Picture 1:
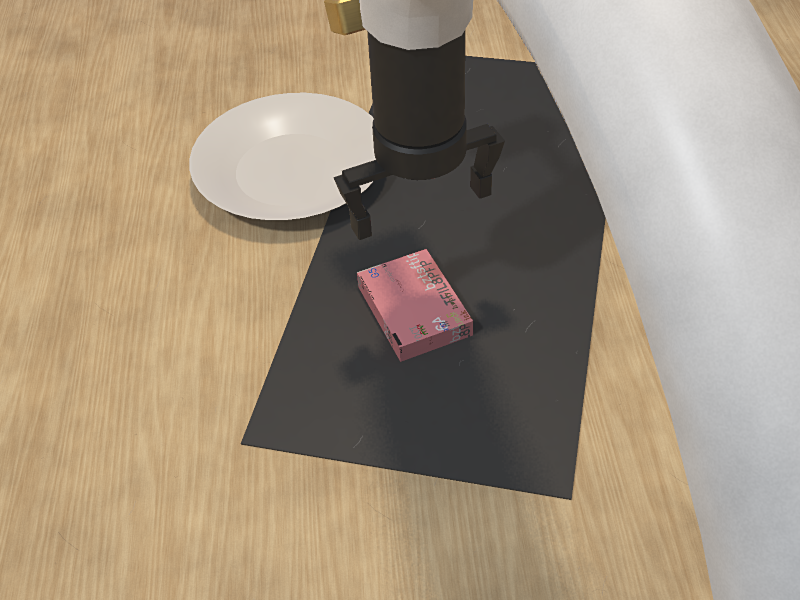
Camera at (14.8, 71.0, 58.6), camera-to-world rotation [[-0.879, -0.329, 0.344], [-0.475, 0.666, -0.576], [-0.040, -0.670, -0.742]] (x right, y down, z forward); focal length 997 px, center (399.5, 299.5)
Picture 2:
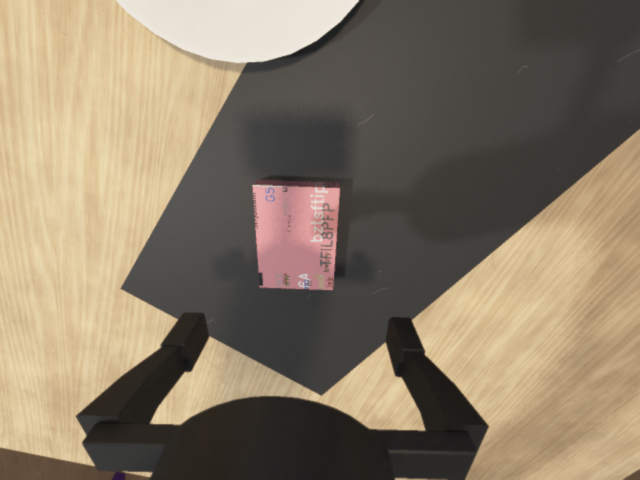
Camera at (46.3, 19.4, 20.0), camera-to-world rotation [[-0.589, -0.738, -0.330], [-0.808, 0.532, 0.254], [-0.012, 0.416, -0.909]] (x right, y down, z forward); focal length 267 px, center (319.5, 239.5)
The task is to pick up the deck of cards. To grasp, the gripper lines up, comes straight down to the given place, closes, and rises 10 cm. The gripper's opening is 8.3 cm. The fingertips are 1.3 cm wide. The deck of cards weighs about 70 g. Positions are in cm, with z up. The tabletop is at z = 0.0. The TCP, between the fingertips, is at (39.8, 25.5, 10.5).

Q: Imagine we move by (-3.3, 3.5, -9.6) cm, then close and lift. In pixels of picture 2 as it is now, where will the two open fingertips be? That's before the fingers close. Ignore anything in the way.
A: (250, 288) and (346, 291)

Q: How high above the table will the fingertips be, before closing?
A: 0.9 cm

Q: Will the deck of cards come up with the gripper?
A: No.

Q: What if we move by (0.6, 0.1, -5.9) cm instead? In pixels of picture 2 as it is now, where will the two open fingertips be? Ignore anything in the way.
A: (234, 257) and (360, 259)

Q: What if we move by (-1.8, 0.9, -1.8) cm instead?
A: (232, 330) and (381, 334)
